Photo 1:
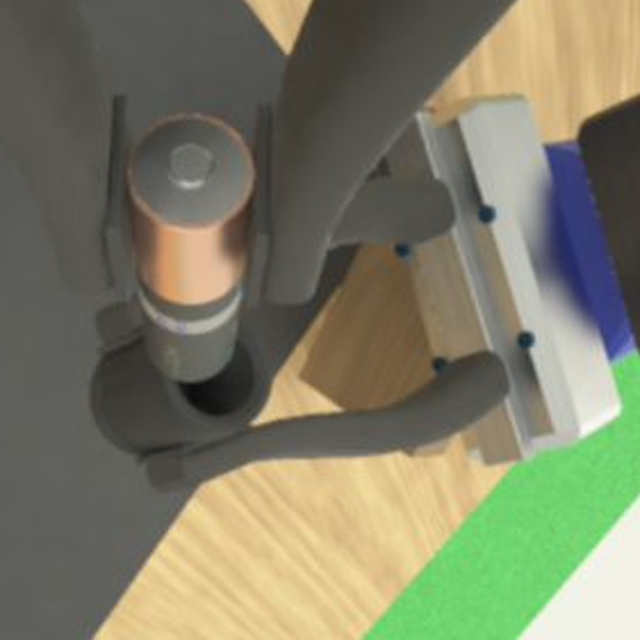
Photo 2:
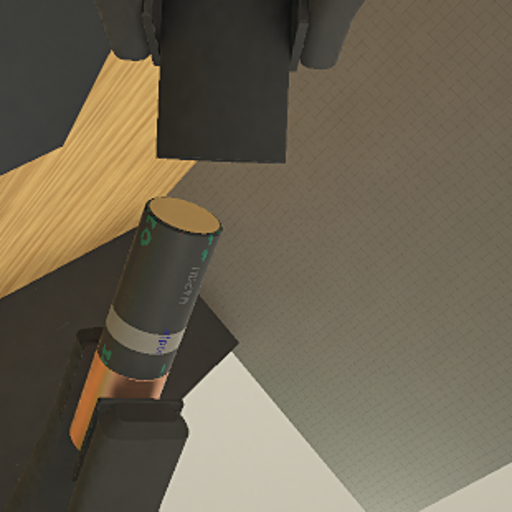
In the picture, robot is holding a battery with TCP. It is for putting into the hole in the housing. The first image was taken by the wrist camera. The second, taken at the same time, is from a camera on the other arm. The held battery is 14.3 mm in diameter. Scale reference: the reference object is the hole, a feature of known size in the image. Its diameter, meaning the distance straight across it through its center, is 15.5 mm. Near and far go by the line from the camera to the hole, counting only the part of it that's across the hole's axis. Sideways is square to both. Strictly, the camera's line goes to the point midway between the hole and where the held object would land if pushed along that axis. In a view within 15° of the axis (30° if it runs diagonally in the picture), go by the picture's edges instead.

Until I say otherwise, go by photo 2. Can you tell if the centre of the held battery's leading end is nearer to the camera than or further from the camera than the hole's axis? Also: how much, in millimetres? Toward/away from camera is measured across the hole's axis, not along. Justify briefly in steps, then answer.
Photo 2: tip at (184,214), hole at (220,160)
Photo 1: tip at (190,339), hole at (219,371)
Let g be the gap along the axis, d the offset away from photo 2's camera, and s the offset to the right in photo 2
s ≈ -5.7 mm
In photo 2 it looks 9.8 mm out along the axis: 1.0 g + 0.02 d = 9.8
In photo 1 it looks -2.7 mm out along the axis: 0.47 g - 0.88 d - 0.06 s = -2.7
Solving: g = 9.6 mm, d = 8.6 mm
Final answer: Further, 8.6 mm
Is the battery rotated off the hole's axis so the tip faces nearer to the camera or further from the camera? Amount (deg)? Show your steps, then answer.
If it were straight, the battery would be seen about 93° from end-on
It's seen about 113° from end-on
Its back end leans 113 - 93 = 20° further from the camera, so its tip points nearer to the camera
Final answer: Nearer, 20°
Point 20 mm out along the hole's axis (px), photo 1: (275,350)
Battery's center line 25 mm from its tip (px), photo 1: (190,270)
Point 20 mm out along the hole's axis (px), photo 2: (215,282)
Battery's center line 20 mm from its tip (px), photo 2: (151,309)
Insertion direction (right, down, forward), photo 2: [0.04, -1.00, 0.02]
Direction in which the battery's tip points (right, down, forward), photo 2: [0.34, -0.89, -0.29]
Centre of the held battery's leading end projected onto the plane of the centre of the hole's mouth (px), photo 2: (187,160)
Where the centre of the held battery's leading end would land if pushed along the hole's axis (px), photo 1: (166,350)
